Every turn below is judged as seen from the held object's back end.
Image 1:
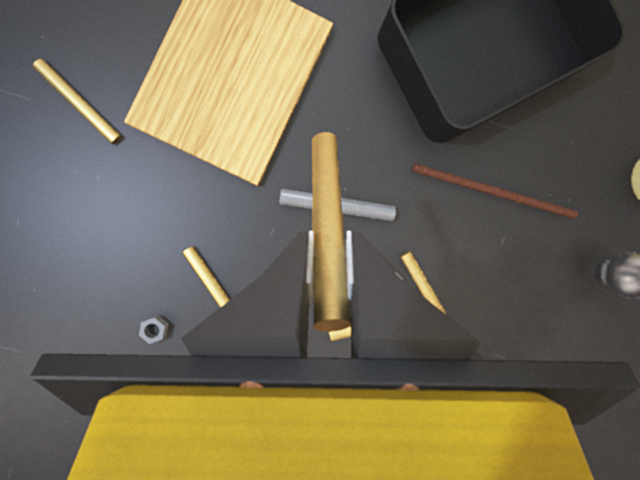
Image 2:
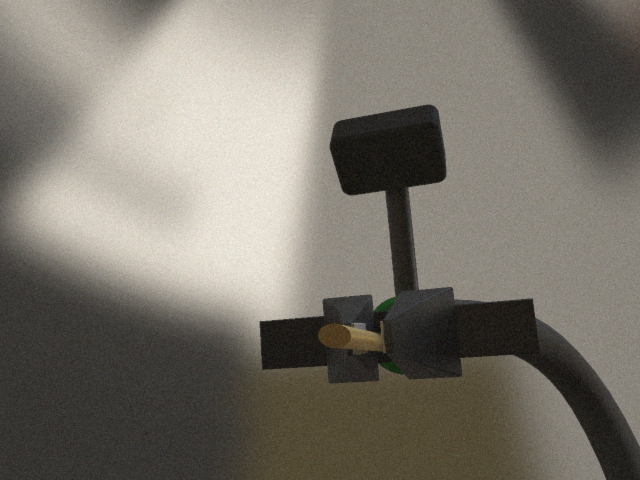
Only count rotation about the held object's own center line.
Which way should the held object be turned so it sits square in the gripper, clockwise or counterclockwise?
clockwise
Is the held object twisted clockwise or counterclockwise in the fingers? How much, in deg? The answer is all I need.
8° counterclockwise
